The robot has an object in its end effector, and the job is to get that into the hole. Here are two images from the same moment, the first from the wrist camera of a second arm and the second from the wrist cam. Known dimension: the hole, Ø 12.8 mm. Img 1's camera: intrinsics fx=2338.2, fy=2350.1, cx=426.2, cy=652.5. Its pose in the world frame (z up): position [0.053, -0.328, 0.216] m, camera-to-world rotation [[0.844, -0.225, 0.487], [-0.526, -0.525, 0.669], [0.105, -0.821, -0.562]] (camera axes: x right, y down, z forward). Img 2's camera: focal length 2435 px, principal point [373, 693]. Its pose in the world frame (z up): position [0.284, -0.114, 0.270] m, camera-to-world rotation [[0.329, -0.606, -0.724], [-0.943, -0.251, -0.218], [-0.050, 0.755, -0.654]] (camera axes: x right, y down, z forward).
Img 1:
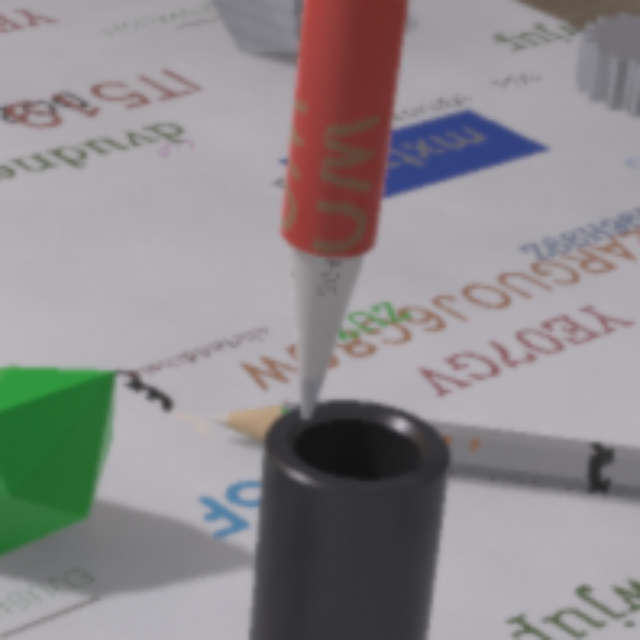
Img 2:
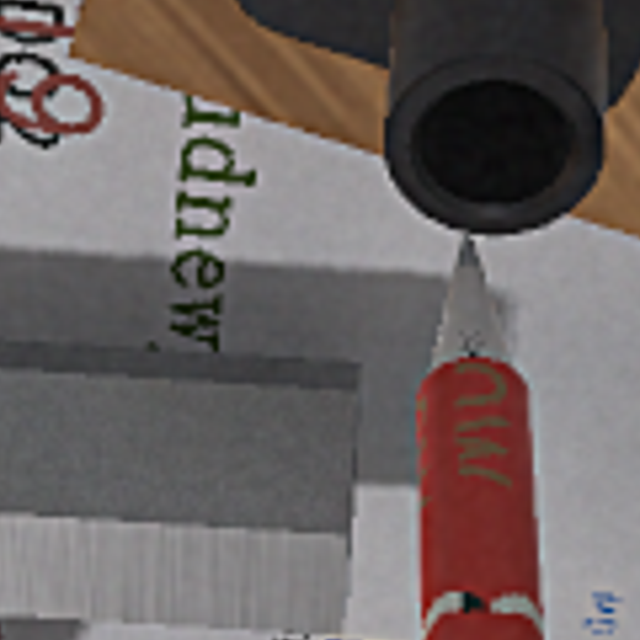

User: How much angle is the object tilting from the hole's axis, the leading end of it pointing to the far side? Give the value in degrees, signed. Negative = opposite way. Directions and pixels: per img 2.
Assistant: -0.9

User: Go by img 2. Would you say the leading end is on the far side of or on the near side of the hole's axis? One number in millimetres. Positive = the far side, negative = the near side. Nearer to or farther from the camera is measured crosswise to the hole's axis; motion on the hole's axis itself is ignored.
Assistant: 6

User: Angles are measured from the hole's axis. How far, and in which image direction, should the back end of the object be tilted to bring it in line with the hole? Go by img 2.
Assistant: 2.9° to the left

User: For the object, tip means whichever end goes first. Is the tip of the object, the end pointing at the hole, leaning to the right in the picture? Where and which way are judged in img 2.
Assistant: No

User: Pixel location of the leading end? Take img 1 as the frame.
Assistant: [306, 417]

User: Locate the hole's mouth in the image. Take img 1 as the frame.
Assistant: [358, 443]

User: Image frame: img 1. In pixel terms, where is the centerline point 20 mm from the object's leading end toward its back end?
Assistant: [328, 232]

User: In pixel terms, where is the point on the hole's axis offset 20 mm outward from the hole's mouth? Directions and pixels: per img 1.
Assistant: [376, 260]

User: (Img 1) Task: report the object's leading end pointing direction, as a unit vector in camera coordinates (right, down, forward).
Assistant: [-0.13, 0.79, 0.59]

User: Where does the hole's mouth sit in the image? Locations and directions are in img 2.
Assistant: [494, 150]

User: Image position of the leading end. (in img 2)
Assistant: [467, 239]

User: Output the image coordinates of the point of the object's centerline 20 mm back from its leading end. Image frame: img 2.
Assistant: [473, 401]

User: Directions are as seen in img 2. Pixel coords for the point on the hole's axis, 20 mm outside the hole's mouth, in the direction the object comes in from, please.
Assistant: [490, 304]

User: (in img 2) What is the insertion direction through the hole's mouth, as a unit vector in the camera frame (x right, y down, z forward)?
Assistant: [0.05, -0.75, 0.65]

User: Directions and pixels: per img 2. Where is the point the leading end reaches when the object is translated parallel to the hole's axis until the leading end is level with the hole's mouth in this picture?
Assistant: [468, 207]

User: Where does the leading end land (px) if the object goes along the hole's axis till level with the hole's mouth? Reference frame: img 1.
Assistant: [303, 455]
